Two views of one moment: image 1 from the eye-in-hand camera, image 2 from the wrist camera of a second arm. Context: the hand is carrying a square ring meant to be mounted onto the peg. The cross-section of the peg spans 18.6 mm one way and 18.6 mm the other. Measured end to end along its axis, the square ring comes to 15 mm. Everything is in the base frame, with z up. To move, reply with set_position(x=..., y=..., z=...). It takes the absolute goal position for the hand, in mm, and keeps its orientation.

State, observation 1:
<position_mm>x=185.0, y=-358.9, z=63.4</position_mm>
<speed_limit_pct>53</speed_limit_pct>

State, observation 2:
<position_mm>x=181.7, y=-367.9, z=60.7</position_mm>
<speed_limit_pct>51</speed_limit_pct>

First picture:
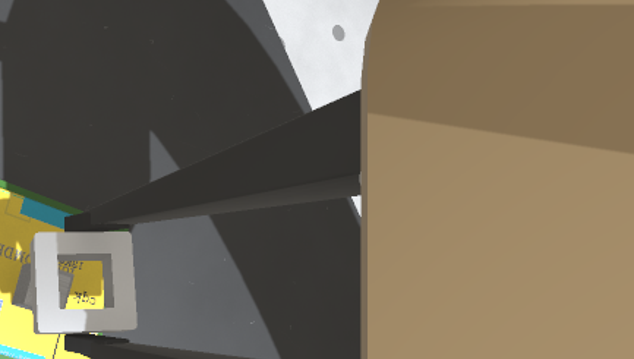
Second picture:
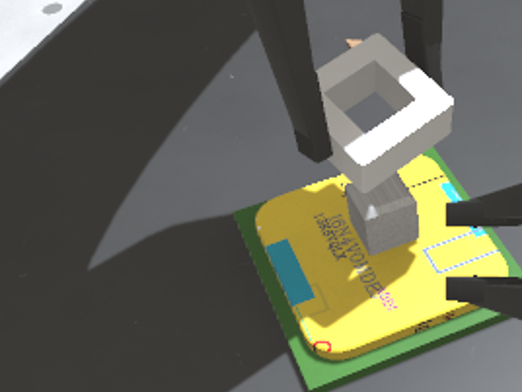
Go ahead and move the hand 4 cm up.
set_position(x=181.7, y=-367.9, z=100.7)
